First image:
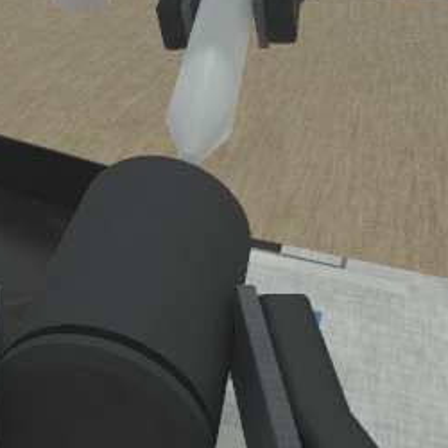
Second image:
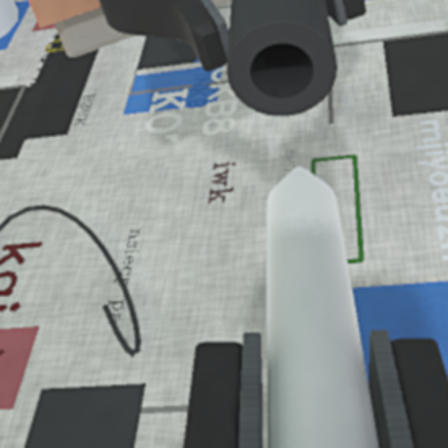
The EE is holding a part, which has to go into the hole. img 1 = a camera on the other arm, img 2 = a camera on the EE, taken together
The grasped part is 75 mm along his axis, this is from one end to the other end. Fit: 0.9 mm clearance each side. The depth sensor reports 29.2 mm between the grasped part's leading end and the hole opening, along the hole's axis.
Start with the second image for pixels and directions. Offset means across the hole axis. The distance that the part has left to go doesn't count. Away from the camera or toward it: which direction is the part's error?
Away from the camera.

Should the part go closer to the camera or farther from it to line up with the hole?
Closer

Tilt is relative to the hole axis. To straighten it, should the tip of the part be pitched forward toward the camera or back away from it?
The tip should be pitched forward toward the camera.

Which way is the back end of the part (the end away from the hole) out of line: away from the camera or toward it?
Toward it
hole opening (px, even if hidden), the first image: (164, 228)
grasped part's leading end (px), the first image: (189, 159)
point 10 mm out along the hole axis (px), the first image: (177, 190)
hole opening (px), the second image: (281, 71)
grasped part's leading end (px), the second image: (299, 174)
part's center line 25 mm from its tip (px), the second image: (305, 252)
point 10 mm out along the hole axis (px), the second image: (283, 95)
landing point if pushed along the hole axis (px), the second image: (292, 94)
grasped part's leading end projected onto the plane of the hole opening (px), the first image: (155, 263)
